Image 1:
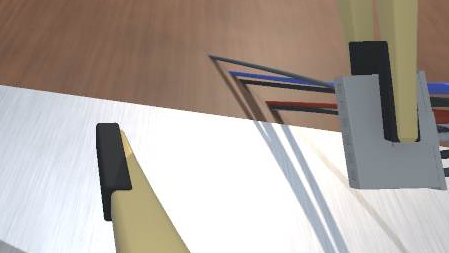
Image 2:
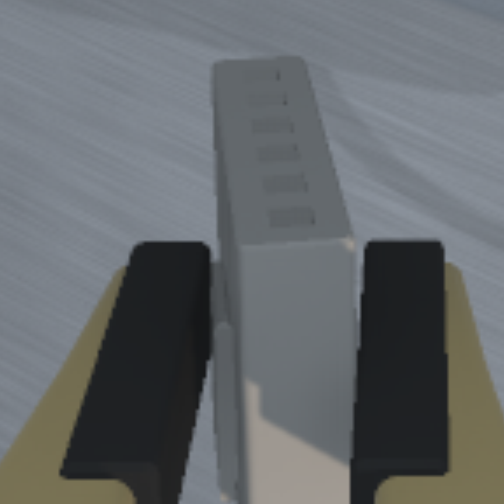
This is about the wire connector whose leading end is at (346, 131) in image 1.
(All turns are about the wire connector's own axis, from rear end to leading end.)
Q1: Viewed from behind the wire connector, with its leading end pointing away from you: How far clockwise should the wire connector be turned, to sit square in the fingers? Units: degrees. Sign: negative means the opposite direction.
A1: -9
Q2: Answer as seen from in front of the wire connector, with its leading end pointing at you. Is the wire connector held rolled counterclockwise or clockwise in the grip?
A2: counterclockwise
